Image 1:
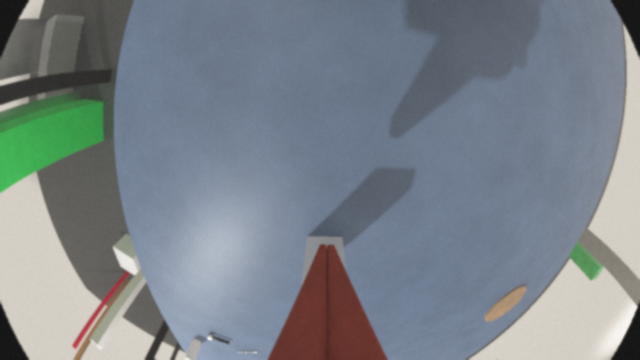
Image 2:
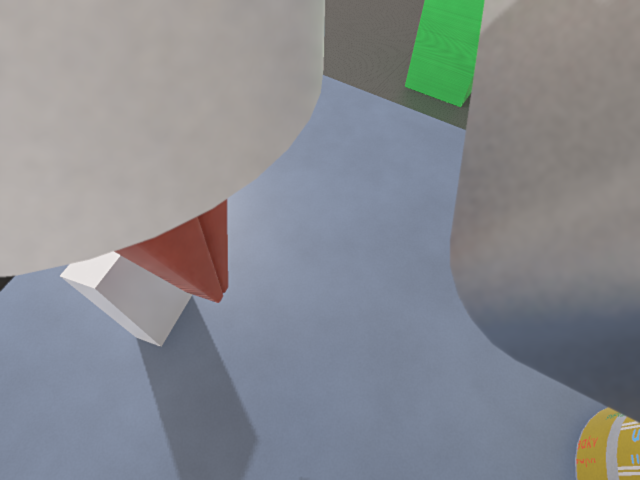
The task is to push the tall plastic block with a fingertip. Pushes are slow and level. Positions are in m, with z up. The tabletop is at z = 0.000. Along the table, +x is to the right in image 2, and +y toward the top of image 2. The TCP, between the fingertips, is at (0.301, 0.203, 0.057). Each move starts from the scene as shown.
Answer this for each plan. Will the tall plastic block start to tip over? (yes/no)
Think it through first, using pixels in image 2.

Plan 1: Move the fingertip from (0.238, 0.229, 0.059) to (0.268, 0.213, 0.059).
Center of mass: (140, 287)
Path: (59, 227) to (121, 262)
The push is 0.059 m up, and the edge of the base is 0.007 m past the center of mass.
Tipping takes table friction over about 0.1, and most tables have more.
Answer: yes

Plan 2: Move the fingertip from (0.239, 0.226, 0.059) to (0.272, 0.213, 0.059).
Center of mass: (140, 287)
Path: (58, 235) to (133, 264)
The push is 0.059 m up, and the edge of the base is 0.007 m past the center of mass.
Tipping takes table friction over about 0.1, and most tables have more.
Answer: yes
